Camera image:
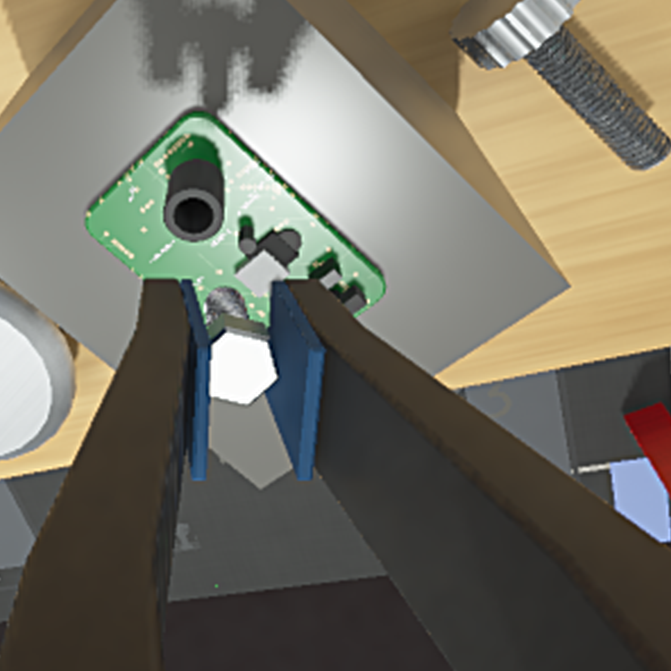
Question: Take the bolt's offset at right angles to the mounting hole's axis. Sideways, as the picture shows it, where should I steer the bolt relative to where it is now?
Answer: Further left
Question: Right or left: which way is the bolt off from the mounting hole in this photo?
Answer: It's off to the right.
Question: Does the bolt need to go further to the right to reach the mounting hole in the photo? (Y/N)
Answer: N
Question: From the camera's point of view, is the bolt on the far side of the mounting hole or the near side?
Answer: The far side
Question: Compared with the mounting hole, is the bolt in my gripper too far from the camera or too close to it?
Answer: It's too far from the camera.
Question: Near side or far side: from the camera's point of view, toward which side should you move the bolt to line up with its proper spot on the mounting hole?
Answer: Near side
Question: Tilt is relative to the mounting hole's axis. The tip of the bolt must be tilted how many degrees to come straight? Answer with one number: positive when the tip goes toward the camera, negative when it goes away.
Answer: +12.2°
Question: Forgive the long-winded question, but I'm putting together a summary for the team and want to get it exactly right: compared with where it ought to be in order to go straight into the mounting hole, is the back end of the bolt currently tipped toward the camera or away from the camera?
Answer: Toward
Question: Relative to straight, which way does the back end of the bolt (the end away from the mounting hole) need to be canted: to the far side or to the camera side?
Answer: Far side
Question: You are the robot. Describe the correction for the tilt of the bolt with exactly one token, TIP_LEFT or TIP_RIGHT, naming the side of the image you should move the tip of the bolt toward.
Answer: TIP_RIGHT
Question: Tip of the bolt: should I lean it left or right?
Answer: Right.
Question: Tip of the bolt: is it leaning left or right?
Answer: Left.
